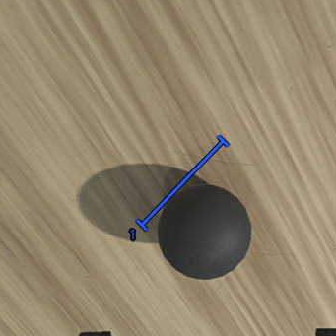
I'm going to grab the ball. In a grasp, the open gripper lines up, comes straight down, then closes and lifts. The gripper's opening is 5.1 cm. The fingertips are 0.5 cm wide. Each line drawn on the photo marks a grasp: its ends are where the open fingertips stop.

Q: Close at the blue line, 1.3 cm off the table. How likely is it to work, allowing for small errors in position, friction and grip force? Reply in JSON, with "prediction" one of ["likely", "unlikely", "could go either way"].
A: {"prediction": "unlikely"}
